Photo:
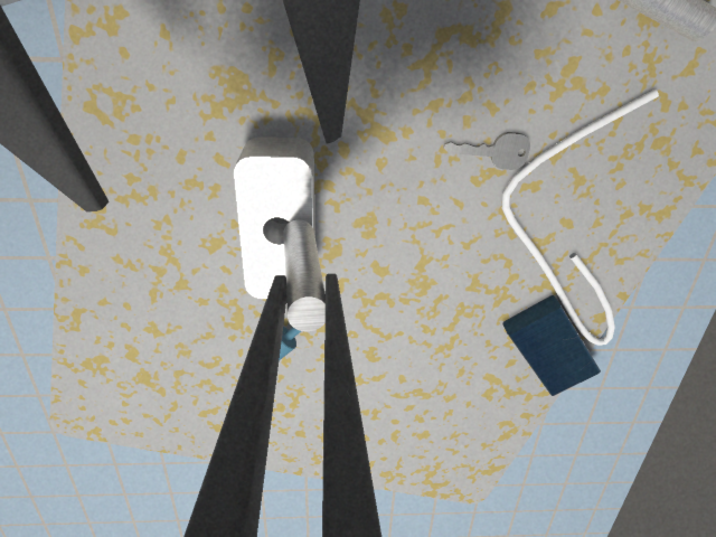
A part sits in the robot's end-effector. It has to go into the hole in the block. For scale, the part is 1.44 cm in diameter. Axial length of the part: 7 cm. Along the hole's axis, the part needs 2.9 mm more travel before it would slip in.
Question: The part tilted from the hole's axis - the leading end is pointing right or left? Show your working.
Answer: Leading end at (298, 233)
50 mm back along its center line: (304, 286)
If it were straight, that would be at (292, 292)
The difference has a component of 11.5 px right
At about 2.6 px/mm, that's 11.5 / 2.6 = 4.4 mm
Its rear end leans asin(4.4 / 50) = 5° that way, so its leading end points left
So: left
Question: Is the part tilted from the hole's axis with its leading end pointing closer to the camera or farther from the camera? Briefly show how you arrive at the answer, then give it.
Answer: Leading end at (298, 233)
50 mm back along its center line: (304, 286)
If it were straight, that would be at (292, 292)
The difference has a component of 7.0 px closer to the camera
At about 2.18 px/mm, that's 7.0 / 2.18 = 3.2 mm
Its rear end leans asin(3.2 / 50) = 4° that way, so its leading end points farther from the camera
So: farther
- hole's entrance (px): (278, 231)
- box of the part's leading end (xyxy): [283, 219, 314, 247]
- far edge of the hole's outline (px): (276, 244)
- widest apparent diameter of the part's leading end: 31 px
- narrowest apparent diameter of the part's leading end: 28 px
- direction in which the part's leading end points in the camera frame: [-0.15, -0.46, 0.87]
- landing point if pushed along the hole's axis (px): (299, 231)
